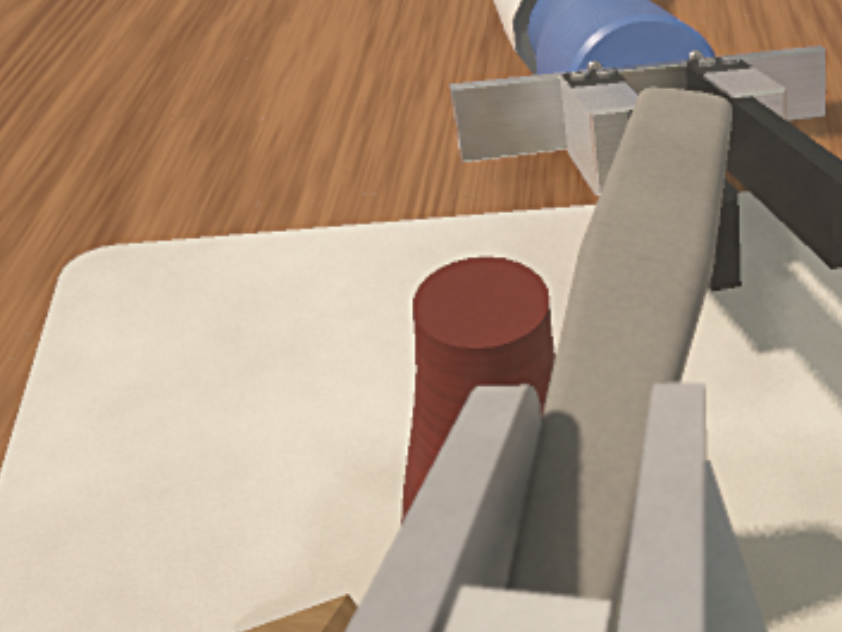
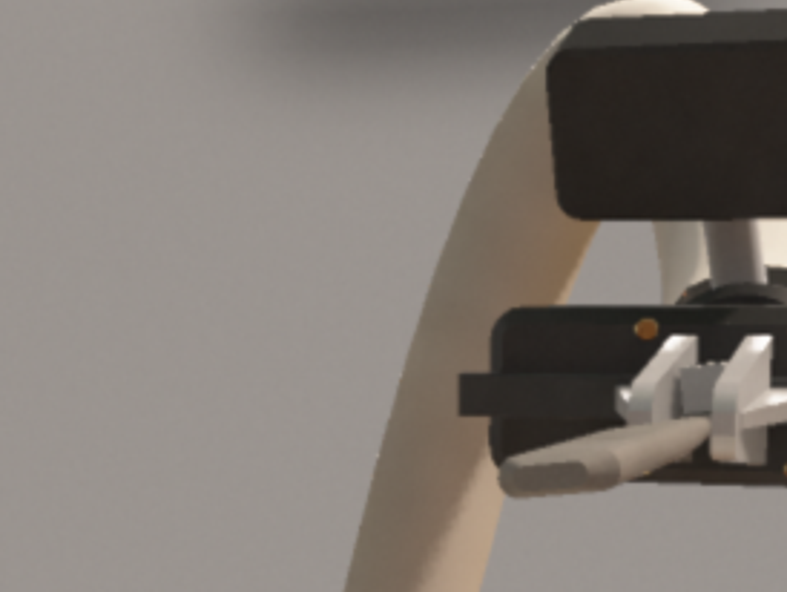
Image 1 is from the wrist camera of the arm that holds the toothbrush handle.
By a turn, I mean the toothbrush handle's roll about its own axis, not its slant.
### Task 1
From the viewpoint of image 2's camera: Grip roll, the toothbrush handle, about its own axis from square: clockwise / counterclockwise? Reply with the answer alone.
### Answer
counterclockwise
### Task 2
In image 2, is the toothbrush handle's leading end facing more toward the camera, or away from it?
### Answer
toward
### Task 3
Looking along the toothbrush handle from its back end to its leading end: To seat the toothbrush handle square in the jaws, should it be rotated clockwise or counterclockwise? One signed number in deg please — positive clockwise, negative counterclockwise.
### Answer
-7
